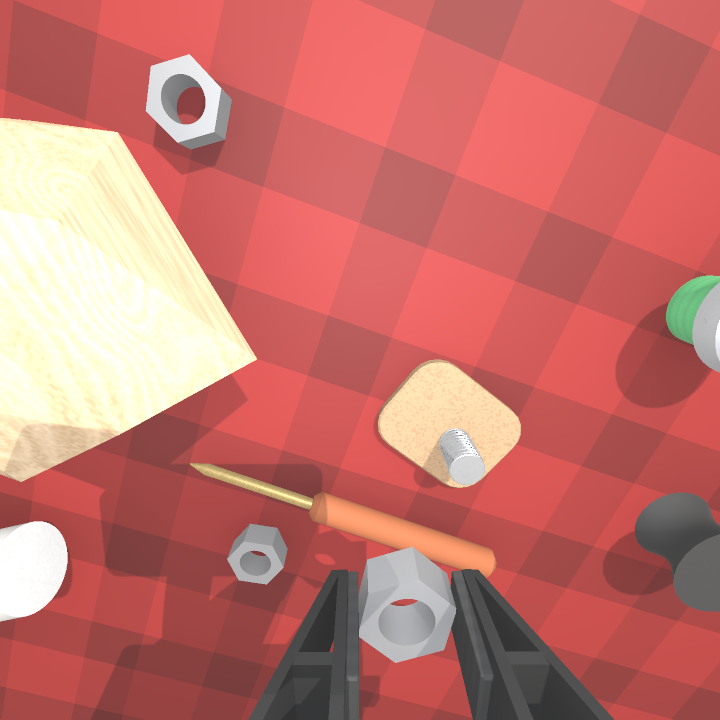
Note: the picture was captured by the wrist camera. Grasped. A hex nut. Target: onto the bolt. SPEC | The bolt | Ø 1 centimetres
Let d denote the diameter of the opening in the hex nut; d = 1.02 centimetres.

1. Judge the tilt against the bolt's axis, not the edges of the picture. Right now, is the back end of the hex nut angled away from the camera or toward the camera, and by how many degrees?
Toward the camera, 3 degrees

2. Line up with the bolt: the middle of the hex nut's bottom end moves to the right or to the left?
right

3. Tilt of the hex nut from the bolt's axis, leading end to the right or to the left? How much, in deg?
left, 1°
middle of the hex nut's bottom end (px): (401, 584)
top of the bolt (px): (467, 470)
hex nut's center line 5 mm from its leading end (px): (404, 606)
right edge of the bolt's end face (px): (485, 465)
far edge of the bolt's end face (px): (471, 485)
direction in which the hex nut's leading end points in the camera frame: [0.00, -0.23, 0.97]
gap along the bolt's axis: 31.6 mm
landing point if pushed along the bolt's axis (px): (389, 487)
